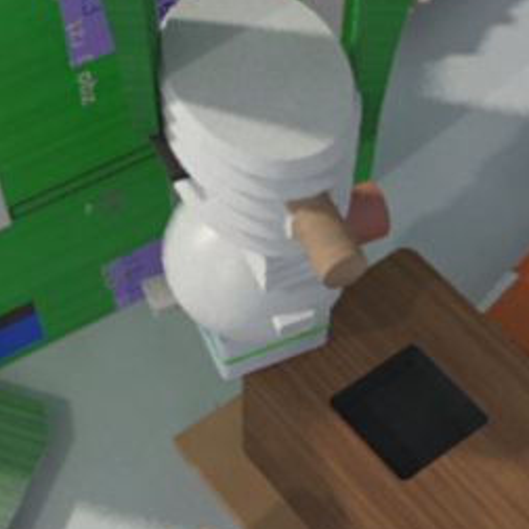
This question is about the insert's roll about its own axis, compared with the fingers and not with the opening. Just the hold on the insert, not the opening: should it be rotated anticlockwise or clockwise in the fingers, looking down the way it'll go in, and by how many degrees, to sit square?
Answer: Clockwise, 24°

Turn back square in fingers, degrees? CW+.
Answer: +24°

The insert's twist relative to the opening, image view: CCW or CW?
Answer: CW

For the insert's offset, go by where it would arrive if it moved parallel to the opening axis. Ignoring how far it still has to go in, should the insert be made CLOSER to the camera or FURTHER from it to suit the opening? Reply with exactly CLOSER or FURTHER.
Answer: CLOSER

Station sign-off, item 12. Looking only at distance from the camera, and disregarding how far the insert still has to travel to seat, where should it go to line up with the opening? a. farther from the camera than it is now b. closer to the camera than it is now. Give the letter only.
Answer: b

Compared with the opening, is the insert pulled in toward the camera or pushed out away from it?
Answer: Pushed out

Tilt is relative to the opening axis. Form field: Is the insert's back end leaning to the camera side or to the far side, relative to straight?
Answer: The back end leans 2° to the camera side.

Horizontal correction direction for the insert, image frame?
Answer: right

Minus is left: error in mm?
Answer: -25.9 mm

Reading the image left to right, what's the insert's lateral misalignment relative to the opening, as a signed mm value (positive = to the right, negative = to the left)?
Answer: -25.9 mm
